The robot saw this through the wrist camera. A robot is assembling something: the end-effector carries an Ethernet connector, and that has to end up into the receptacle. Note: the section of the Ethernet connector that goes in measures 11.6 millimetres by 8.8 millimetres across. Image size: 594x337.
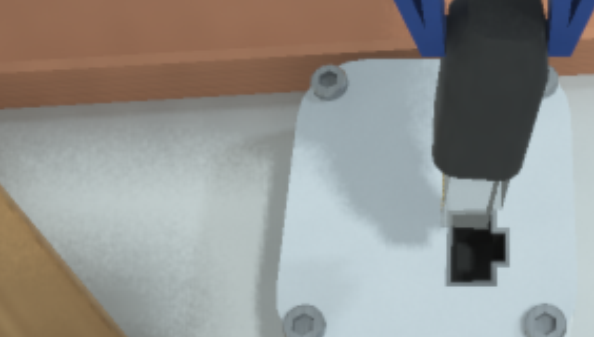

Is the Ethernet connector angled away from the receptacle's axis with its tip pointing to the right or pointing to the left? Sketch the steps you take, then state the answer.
Tip at (464, 194)
30 mm back along its center line: (492, 62)
If it were straight, that would be at (450, 97)
The difference has a component of 47.1 px to the right
At about 8.3 px/mm, that's 47.1 / 8.3 = 5.7 mm
Its top leans asin(5.7 / 30) = 11° that way, so its tip points to the left
Answer: left
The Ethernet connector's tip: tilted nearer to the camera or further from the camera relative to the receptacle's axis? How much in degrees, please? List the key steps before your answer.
Tip at (464, 194)
30 mm back along its center line: (492, 62)
If it were straight, that would be at (450, 97)
The difference has a component of 31.8 px further from the camera
At about 7.21 px/mm, that's 31.8 / 7.21 = 4.4 mm
Its top leans asin(4.4 / 30) = 8° that way, so its tip points nearer to the camera
Answer: 8° nearer
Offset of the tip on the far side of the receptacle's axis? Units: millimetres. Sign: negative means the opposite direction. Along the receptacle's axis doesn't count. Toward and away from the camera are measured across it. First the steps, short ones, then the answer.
Tip at (464, 194), receptacle at (471, 247)
Gap along the axis ≈ 23.3 mm
Pushed straight in, it lands at (471, 246)
Its miss has a component of 0.8 px further from the camera
Scale that way ≈ 5.63 px/mm
Offset = 0.8 / 5.63 = 0.1 mm
Answer: 0.1
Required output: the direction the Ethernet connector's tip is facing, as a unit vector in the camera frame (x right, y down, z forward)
[-0.14, 0.62, 0.77]
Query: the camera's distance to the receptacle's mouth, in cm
15.8 cm
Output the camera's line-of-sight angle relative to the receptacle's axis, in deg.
19
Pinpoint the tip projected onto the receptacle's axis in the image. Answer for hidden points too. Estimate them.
(464, 194)
